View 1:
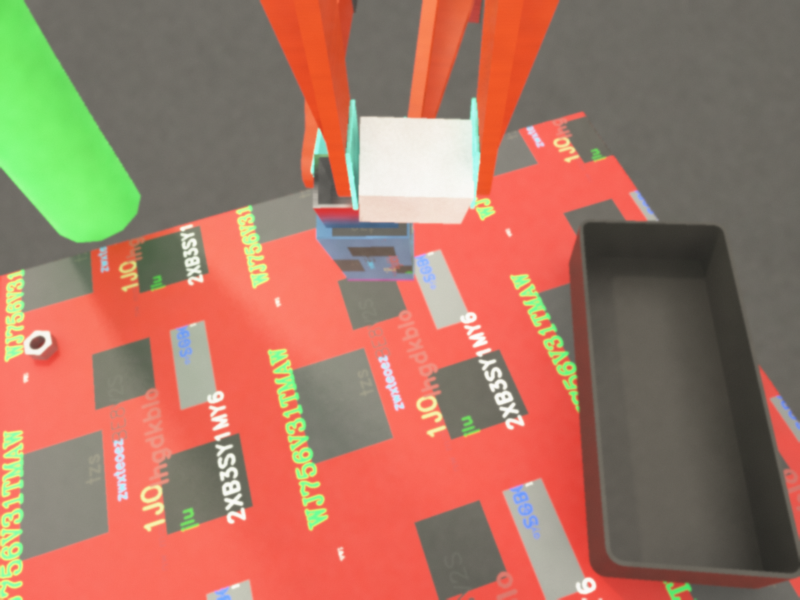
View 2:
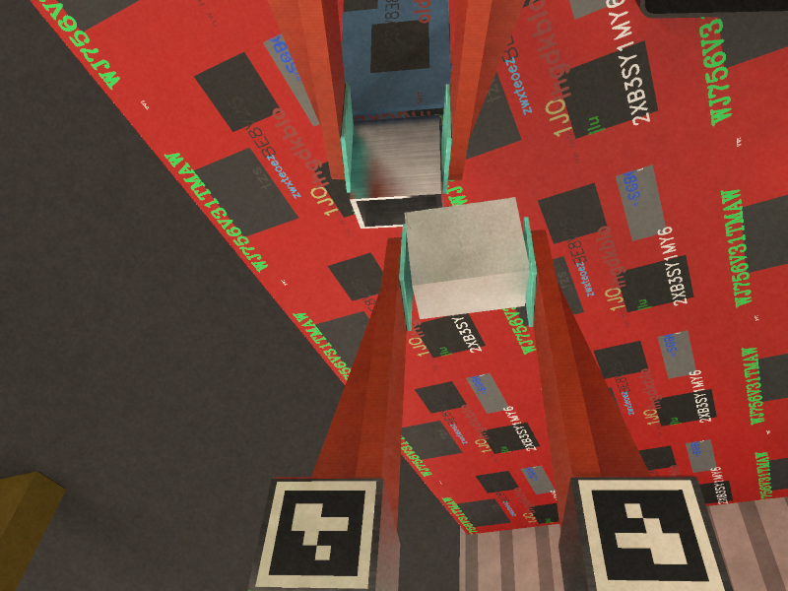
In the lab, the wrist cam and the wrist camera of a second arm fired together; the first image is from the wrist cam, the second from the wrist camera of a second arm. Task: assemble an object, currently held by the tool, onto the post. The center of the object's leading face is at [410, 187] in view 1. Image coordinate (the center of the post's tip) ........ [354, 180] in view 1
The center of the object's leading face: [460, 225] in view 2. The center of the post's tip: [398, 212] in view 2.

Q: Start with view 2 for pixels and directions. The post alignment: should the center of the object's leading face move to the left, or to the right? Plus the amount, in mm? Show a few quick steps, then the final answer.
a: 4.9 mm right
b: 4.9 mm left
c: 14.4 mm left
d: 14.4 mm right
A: Leading end at [460, 225], post at [398, 212]
Gap along the axis ≈ 2.8 mm
Pushed straight on, it lands at [460, 215]
Its miss has a component of 61.4 px to the right
Scale that way ≈ 4.26 px/mm
Offset = 61.4 / 4.26 = 14.4 mm
=> c
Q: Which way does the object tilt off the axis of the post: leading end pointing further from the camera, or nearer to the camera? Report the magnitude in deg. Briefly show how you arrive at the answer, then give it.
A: If it were straight, the object would be seen about 62° from end-on
It's seen about 58° from end-on
Its back end leans 62 - 58 = 4° nearer to the camera, so its leading end points further from the camera
=> Further, 4°
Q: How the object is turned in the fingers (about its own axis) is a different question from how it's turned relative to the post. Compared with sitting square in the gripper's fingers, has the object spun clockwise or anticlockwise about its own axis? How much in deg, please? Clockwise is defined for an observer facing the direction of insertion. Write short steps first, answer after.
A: Across its leading end, its midline runs from [408, 232] to [513, 218]
Square in the fingers, that would run from [408, 232] to [513, 218]
So it's rolled about 0°
=> 0°
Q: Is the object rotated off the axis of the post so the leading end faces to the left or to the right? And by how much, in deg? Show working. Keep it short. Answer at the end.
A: Leading end at [460, 225]
10 mm back along its center line: [466, 262]
If it were straight, that would be at [462, 264]
The difference has a component of 4.1 px to the right
At about 4.42 px/mm, that's 4.1 / 4.42 = 0.9 mm
Its back end leans asin(0.9 / 10) = 5° that way, so its leading end points to the left
=> Left, 5°
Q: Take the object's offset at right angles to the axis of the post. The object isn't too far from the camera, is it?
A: Yes, it is.
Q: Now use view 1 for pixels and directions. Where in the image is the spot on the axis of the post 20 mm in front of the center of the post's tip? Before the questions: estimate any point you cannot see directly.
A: [343, 151]
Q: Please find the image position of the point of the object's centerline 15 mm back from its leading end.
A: [415, 163]
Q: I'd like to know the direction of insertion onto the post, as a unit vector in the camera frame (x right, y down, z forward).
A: [0.04, 0.12, 0.99]
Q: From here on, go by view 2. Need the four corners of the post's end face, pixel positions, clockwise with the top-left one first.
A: [349, 199], [441, 193], [444, 224], [360, 228]
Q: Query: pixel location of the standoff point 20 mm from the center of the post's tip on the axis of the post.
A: [398, 291]
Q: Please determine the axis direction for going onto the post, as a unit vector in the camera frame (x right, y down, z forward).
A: [0.01, -0.93, 0.37]
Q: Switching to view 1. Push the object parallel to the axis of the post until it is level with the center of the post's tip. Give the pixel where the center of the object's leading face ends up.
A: [410, 191]
